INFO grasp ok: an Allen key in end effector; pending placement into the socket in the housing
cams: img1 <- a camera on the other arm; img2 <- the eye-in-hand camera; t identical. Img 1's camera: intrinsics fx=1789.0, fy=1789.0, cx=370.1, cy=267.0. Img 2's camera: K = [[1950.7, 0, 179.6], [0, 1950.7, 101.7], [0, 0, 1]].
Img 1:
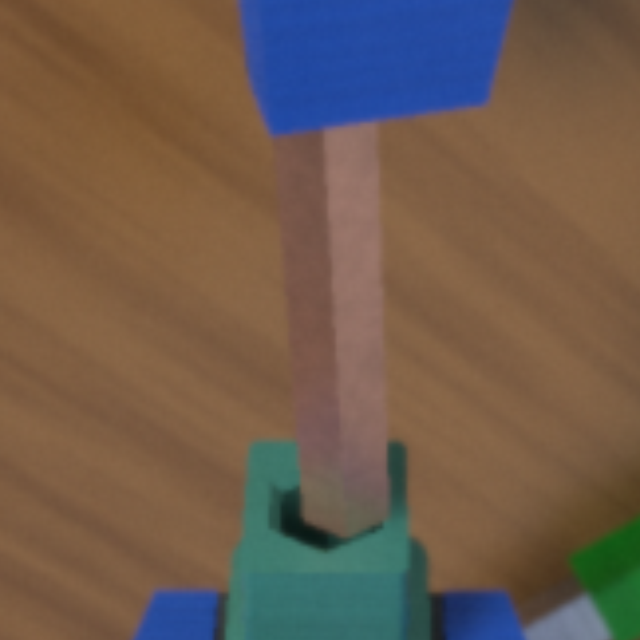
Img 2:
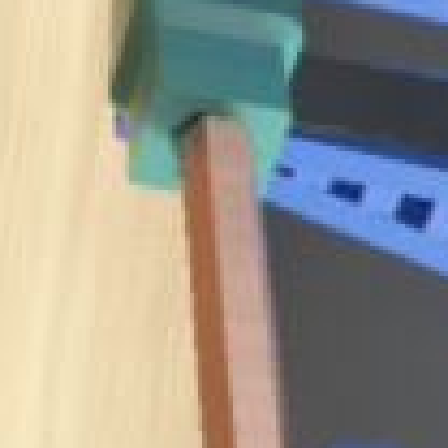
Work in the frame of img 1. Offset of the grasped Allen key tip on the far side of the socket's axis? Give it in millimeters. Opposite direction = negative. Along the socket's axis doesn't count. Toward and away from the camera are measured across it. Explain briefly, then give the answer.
Img 1: tip at [346, 504], socket at [326, 504]
Img 2: tip at [215, 139], socket at [208, 148]
Let g be the gap along the axis, d the offset away from img 1's camera, and s the offset to the right in img 1
s ≈ 1.2 mm
In img 1 it looks 0.0 mm out along the axis: 0.69 g + 0.73 d - 0.01 s = 0.0
In img 2 it looks 0.6 mm across the axis (right is positive): -0.97 d + 0.25 s = 0.6
Solving: g = 0.3 mm, d = -0.3 mm
So: -0.3
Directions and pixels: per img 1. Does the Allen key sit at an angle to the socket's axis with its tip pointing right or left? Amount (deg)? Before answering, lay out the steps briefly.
Tip at [346, 504]
20 mm back along its center line: [332, 244]
If it were straight, that would be at [343, 234]
The difference has a component of 11.2 px left
At about 19.62 px/mm, that's 11.2 / 19.62 = 0.6 mm
Its rear end leans asin(0.6 / 20) = 2° that way, so its tip points right
So: 2° right
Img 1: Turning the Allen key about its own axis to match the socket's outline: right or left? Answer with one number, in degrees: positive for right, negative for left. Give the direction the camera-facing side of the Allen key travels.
-1
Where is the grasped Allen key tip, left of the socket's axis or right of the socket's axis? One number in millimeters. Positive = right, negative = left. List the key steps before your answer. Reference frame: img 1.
Tip at [346, 504], socket at [326, 504]
Gap along the axis ≈ 0.3 mm
Pushed straight in, it lands at [346, 507]
Its miss has a component of 20.3 px right
Scale that way ≈ 17.14 px/mm
Offset = 20.3 / 17.14 = 1.2 mm
So: 1.2
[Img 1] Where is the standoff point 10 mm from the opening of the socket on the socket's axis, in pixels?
[323, 378]
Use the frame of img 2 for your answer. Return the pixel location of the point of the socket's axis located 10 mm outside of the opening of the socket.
[212, 240]
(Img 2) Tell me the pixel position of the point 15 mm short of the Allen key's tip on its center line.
[230, 287]
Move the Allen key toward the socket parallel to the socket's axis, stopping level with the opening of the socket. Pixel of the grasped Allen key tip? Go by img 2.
[215, 137]
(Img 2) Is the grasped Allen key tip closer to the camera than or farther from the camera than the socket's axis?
closer
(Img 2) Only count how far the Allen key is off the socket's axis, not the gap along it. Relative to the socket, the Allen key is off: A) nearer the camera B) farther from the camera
A
